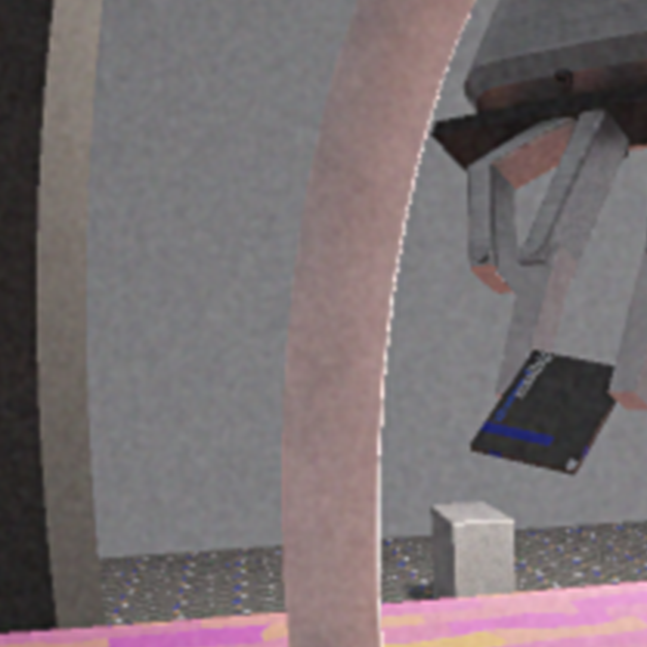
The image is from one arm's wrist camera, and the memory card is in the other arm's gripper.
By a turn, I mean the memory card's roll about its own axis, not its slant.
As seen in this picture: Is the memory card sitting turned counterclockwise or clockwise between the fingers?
clockwise
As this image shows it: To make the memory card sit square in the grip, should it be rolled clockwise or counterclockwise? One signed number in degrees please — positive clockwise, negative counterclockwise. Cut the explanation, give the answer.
-15
